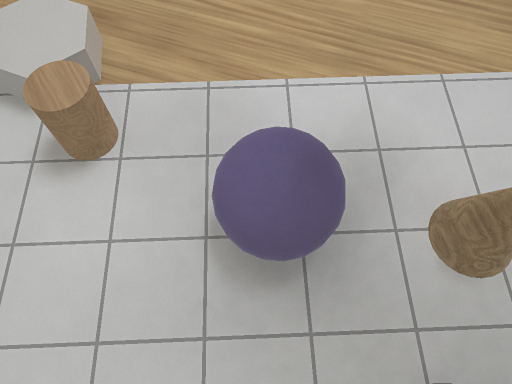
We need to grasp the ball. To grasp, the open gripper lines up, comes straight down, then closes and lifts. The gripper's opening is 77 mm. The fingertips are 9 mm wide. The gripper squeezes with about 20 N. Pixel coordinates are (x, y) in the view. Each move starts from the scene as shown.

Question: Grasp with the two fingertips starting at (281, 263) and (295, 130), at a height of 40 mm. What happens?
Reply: It's held firmly, and lifts cleanly.

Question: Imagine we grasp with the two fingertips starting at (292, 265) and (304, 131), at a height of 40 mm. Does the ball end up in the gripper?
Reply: Yes.
